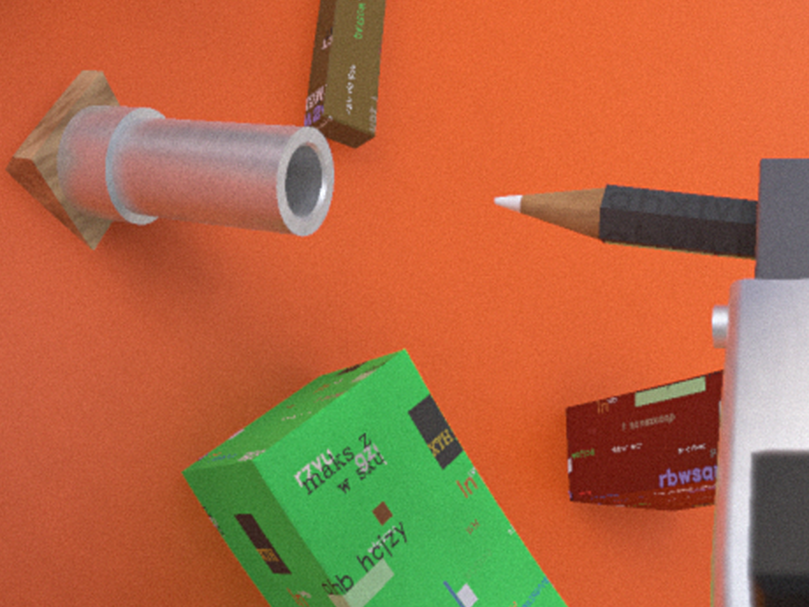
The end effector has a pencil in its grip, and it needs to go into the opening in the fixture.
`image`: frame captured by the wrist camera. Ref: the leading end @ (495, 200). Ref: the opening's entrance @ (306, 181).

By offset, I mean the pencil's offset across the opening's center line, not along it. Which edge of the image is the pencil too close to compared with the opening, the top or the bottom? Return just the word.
bottom
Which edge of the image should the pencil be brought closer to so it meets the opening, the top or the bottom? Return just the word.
top
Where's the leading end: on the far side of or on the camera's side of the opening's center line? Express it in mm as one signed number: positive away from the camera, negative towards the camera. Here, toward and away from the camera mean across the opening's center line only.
-0.7
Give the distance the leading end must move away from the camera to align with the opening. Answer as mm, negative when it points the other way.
+0.7
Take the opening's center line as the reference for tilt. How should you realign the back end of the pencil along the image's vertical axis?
Tilt it up
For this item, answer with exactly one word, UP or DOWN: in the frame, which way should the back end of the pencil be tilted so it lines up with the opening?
UP
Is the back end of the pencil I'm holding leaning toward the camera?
No.
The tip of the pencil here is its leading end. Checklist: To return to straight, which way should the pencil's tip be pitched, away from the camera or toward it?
The tip should be pitched 3° away from the camera.
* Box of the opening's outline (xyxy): [287, 145, 324, 217]
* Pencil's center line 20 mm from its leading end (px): (608, 214)
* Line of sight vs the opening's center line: 57 degrees
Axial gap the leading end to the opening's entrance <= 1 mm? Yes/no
No
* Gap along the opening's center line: 39.8 mm
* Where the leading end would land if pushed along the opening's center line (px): (304, 184)
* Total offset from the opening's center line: 0.9 mm
